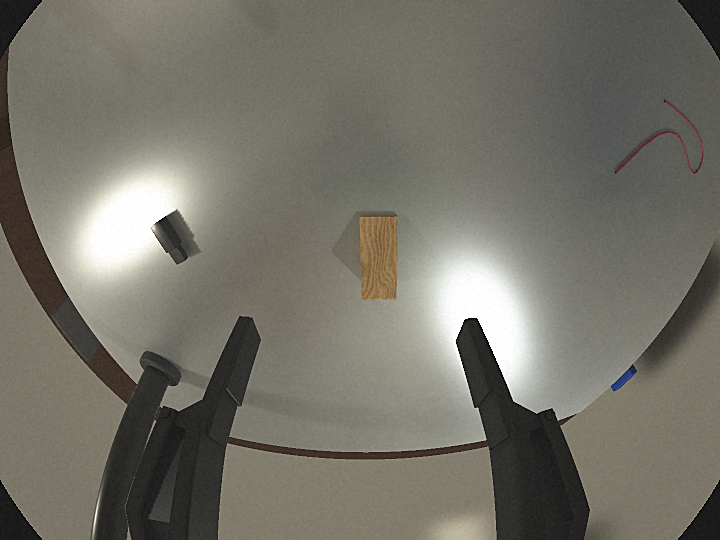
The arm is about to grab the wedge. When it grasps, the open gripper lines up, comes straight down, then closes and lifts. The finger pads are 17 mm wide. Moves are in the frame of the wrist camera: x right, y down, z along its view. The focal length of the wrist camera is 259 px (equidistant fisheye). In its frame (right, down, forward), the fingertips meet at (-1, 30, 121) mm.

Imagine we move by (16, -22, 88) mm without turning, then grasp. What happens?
The fingers miss it, and close on air.

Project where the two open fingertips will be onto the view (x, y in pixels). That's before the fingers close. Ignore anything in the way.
(316, 279) and (439, 279)

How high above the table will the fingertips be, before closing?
29 mm
